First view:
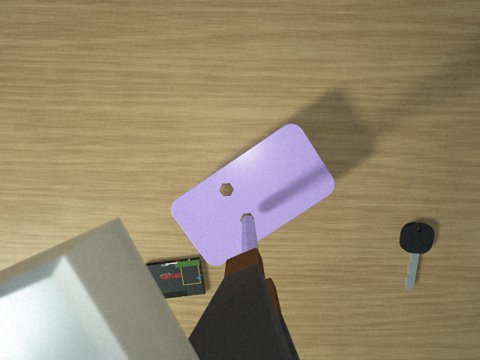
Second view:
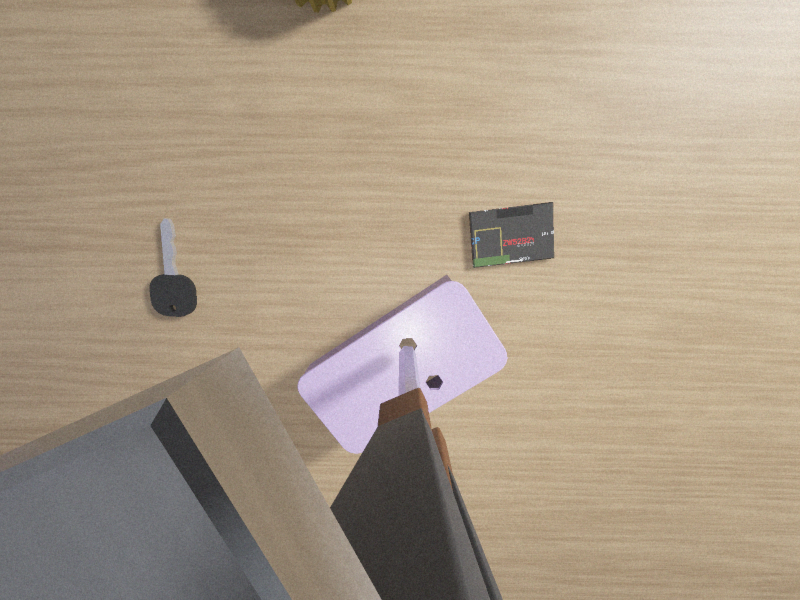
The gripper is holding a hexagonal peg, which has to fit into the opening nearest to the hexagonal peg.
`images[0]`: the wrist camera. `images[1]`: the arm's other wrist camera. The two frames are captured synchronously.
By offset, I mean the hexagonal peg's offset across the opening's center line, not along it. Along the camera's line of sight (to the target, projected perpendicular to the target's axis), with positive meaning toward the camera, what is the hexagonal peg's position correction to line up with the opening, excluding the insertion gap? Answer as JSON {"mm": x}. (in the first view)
{"mm": -0.9}
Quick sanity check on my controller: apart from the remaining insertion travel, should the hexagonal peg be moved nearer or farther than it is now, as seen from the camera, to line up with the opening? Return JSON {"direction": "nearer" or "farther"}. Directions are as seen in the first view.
{"direction": "farther"}
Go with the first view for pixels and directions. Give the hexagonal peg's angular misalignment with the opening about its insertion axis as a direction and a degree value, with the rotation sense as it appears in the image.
clockwise 10 deg
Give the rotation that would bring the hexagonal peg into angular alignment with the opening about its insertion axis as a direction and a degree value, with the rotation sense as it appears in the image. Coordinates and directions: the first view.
anticlockwise 10 deg
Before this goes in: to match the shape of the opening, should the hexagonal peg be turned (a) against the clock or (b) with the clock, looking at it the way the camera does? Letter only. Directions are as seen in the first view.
a
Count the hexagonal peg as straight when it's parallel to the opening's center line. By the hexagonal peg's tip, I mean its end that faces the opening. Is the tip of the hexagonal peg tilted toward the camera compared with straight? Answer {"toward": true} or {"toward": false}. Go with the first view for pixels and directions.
{"toward": true}
